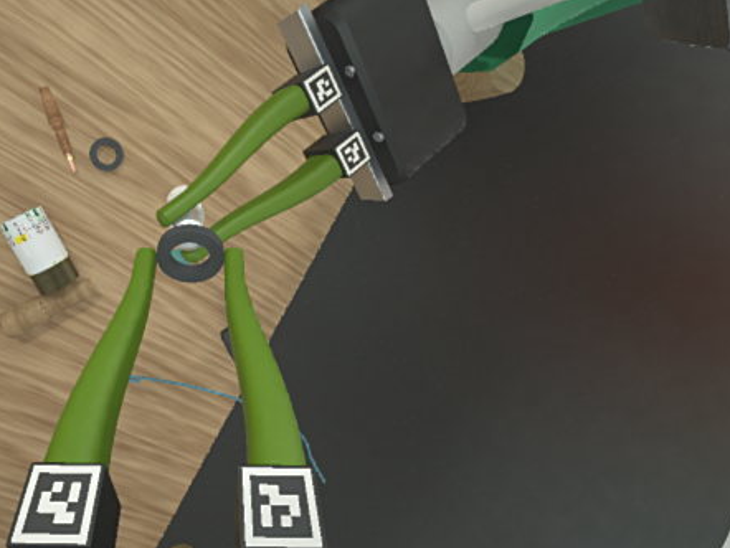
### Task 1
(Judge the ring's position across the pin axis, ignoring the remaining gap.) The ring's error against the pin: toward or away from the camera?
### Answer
Away
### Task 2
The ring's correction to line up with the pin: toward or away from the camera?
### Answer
Toward
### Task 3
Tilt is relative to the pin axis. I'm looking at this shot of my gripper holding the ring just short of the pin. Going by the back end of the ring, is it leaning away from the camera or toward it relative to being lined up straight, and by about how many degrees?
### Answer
Away from the camera, 19°
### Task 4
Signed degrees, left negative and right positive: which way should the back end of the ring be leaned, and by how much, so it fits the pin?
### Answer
+8°
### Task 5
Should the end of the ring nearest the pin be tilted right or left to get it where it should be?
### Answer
left
